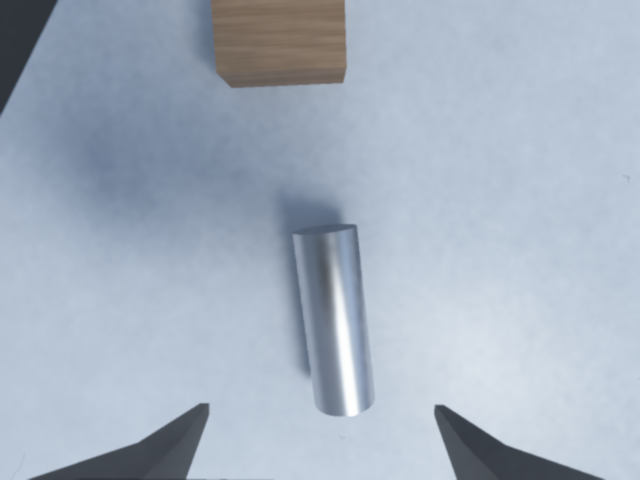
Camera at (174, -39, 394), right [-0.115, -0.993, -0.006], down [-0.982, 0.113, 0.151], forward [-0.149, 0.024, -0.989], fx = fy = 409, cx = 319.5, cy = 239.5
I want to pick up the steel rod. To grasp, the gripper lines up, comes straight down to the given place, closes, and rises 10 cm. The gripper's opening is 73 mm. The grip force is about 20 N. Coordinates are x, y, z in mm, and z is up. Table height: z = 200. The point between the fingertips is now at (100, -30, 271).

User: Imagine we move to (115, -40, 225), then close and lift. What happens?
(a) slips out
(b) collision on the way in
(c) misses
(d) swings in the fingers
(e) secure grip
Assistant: a

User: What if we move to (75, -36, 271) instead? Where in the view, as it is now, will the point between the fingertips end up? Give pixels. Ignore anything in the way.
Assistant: (346, 477)

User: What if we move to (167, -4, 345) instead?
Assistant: (51, 266)

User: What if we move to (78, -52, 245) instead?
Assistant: (382, 416)

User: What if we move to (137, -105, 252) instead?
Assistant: (519, 262)
